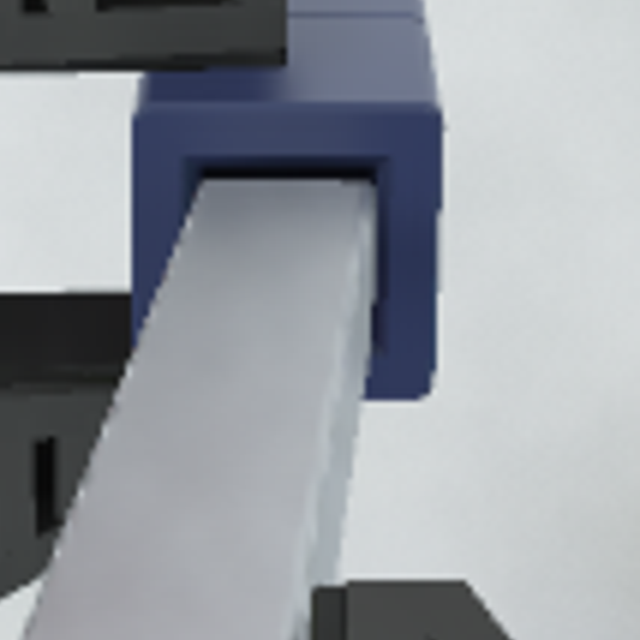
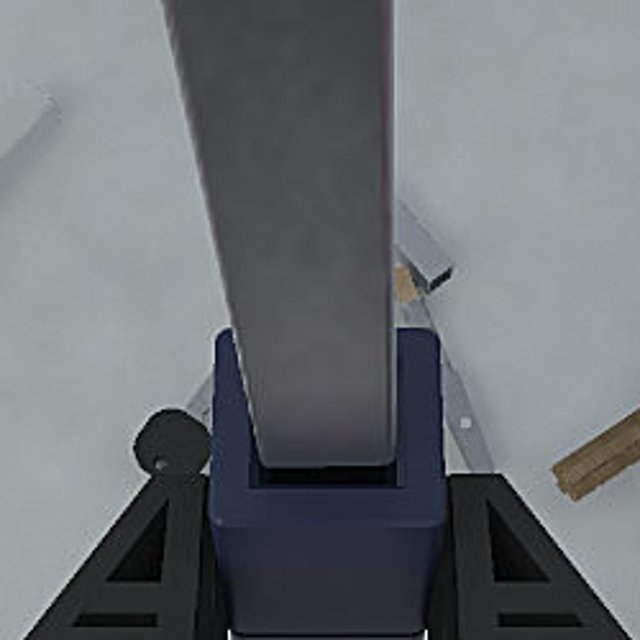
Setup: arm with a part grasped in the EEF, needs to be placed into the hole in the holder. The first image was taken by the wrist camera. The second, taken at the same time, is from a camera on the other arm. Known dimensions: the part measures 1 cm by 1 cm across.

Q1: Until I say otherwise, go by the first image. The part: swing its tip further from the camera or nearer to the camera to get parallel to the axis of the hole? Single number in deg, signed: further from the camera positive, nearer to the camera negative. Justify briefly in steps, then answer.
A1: If it were straight, the part would be seen about 17° from end-on
It's seen about 15° from end-on
Its rear end leans 17 - 15 = 2° nearer to the camera, so its tip points further from the camera
Answer: -2
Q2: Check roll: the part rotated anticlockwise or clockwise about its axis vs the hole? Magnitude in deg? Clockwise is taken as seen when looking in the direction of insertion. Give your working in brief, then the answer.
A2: Across its tip, its midline runs from [198, 265] to [373, 269]
Matched to the hole, that would run from [198, 265] to [373, 269]
So it's rolled about 0°
Answer: 0°
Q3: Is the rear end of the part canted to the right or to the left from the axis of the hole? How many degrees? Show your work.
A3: Tip at [285, 267]
50 mm back along its center line: [209, 560]
If it were straight, that would be at [282, 615]
The difference has a component of 73.5 px to the left
At about 23.43 px/mm, that's 73.5 / 23.43 = 3.1 mm
Its rear end leans asin(3.1 / 50) = 4° that way, so its tip points to the right
Answer: left, 4°
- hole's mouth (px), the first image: [285, 257]
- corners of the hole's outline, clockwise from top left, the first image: [194, 167], [378, 167], [373, 344], [194, 344]
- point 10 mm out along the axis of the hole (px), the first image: [284, 311]
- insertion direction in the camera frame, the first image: [0.05, -0.47, 0.88]
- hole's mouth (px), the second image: [327, 420]
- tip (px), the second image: [327, 406]
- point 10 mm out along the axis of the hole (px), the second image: [327, 344]
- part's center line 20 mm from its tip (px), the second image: [311, 246]
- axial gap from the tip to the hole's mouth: 2.0 mm
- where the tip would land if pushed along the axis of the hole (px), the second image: [327, 420]
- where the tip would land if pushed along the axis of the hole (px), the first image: [285, 257]
